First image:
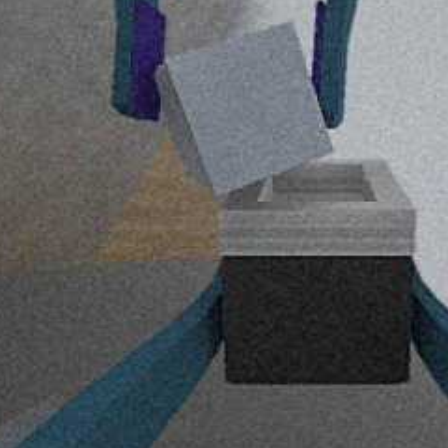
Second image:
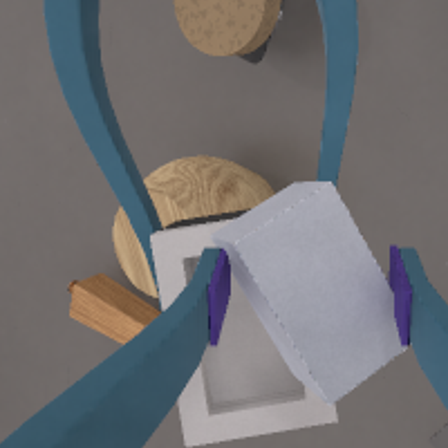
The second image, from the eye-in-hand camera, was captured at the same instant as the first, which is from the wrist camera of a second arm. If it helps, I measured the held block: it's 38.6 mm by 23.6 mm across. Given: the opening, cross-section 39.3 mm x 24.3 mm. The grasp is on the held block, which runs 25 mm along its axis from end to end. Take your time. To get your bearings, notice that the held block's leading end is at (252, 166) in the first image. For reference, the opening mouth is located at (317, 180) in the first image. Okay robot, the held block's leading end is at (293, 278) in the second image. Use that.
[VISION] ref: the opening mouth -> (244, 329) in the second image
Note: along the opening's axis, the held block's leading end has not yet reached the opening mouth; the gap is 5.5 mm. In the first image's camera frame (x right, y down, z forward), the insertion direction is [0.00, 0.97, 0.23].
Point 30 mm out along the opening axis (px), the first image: (317, 50)
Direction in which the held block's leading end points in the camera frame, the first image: [0.30, 0.93, 0.22]
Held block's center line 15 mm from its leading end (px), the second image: (314, 286)
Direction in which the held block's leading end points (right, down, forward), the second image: [-0.33, 0.01, 0.94]
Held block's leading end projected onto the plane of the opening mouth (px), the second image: (293, 273)
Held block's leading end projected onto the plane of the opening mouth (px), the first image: (252, 191)
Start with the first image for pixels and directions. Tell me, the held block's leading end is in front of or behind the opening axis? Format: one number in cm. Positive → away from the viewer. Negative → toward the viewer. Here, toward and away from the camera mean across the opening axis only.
-1.1
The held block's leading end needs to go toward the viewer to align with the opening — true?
No
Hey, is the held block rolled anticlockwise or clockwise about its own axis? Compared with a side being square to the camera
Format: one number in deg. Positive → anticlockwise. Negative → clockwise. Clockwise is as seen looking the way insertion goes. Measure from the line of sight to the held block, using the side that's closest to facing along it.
12
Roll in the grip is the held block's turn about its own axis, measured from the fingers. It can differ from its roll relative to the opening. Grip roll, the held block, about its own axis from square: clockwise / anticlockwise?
Anticlockwise
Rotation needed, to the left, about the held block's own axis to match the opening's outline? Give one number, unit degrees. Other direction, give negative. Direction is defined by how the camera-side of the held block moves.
21
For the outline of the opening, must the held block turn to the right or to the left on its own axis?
Left
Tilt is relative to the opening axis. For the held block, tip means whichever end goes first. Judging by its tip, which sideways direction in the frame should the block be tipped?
Left
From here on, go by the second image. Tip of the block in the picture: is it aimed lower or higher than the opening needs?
lower
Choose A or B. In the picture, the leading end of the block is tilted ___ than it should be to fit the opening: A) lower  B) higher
A
